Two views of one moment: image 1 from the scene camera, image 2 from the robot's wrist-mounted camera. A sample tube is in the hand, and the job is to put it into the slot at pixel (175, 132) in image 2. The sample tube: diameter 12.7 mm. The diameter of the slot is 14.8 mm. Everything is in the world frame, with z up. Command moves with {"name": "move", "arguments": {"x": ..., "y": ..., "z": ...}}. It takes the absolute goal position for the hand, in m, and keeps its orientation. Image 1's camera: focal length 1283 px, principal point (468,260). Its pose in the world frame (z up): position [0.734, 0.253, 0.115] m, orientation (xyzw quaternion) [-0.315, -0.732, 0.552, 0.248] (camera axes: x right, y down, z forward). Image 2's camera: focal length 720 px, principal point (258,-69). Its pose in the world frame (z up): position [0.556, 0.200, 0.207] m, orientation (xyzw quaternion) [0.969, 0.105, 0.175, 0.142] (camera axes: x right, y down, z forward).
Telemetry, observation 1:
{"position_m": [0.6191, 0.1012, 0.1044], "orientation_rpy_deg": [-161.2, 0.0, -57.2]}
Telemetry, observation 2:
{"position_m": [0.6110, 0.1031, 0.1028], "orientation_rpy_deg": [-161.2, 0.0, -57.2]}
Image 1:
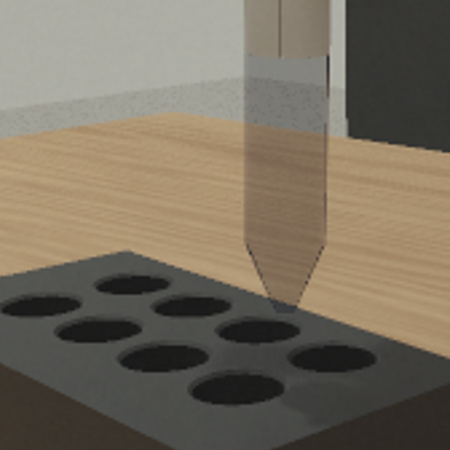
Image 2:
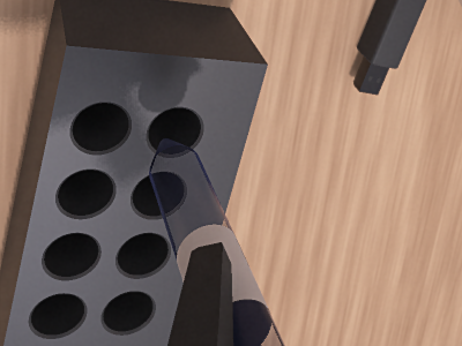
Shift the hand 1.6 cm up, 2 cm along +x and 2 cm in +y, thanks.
{"name": "move", "arguments": {"x": 0.6310, "y": 0.1231, "z": 0.1188}}
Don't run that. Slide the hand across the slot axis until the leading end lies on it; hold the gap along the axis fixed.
{"name": "move", "arguments": {"x": 0.6173, "y": 0.0987, "z": 0.1028}}
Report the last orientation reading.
[-161.2, 0.0, -57.2]
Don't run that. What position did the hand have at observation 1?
[0.6191, 0.1012, 0.1044]
